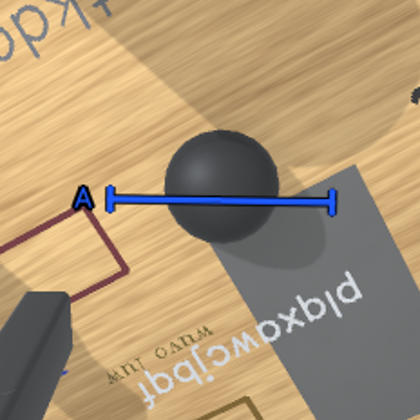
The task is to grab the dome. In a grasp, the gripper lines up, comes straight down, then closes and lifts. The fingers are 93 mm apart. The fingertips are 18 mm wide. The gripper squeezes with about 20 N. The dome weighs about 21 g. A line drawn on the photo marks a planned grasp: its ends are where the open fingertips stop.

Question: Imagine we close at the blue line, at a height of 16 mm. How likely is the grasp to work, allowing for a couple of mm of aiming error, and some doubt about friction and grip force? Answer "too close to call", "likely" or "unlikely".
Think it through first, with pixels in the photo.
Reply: Open fingertips: (110, 199) and (332, 202)
Way in: clear.
The fingers overlap it by 10 mm from their tips.
They meet a corner or a slope.
That's too steep for friction to hold.
Answer: unlikely
